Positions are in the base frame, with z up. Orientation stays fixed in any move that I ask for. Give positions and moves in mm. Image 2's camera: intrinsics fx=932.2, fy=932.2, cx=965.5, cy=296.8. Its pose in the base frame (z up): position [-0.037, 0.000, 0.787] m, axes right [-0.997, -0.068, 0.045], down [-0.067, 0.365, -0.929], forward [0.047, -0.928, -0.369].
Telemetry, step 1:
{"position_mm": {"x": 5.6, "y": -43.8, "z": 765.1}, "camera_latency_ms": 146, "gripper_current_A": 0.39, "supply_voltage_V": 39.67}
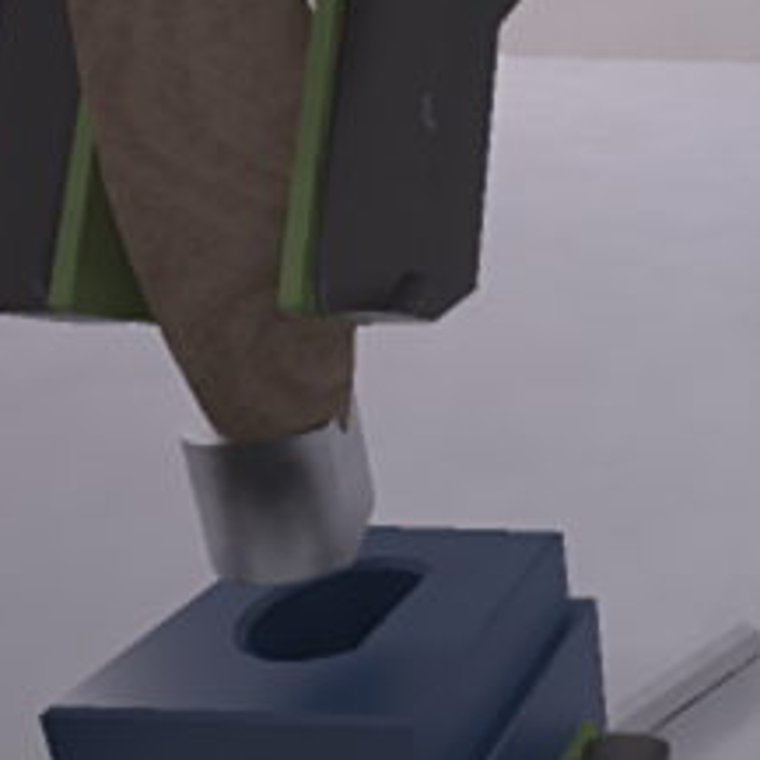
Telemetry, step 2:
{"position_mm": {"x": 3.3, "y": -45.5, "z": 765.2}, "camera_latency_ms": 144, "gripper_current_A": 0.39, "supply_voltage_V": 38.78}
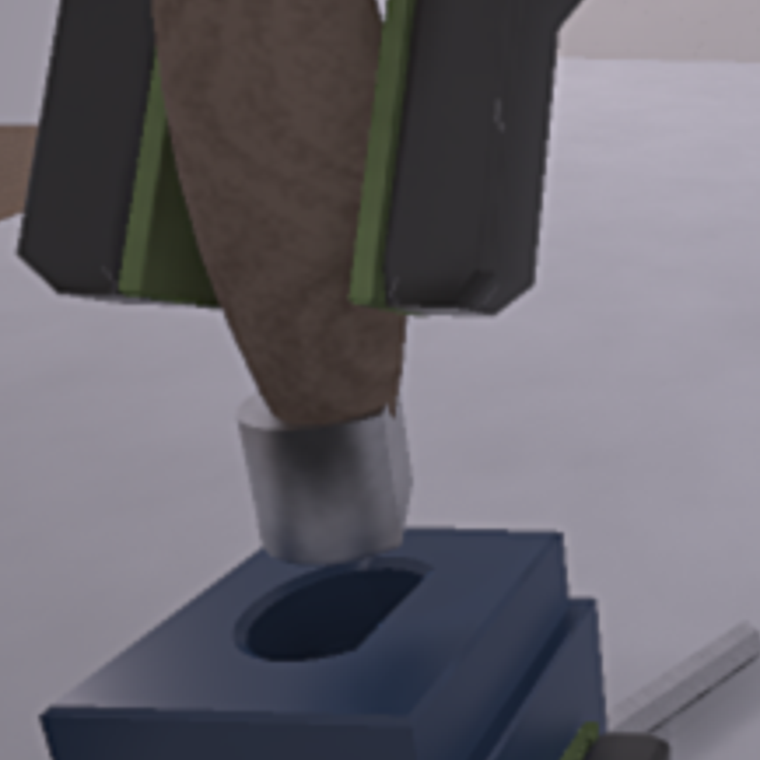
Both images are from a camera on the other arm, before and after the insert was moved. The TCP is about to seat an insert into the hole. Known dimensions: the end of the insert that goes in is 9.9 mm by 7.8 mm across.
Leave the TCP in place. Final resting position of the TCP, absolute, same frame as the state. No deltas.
{"x": 3.3, "y": -45.5, "z": 765.2}
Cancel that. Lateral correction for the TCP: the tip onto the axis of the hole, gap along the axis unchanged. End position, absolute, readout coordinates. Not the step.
{"x": 5.3, "y": -45.5, "z": 765.2}
